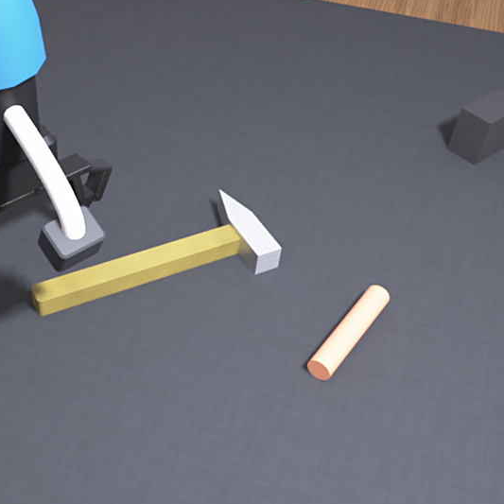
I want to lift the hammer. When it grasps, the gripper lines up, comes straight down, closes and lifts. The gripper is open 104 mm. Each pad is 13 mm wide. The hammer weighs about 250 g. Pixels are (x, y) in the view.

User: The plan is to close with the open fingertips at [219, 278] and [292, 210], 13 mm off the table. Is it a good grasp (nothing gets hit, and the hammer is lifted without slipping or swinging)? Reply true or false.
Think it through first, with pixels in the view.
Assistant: Way in: clear.
The fingers overlap it by 8 mm from their tips.
Width at the pads: 28 mm
Once gripped, the pads press on it head-on.
Weight: about 250 g
Center of mass: [234, 239], 18 mm horizontally from the middle of where it's gripped
The pads can hold that.
Answer: true
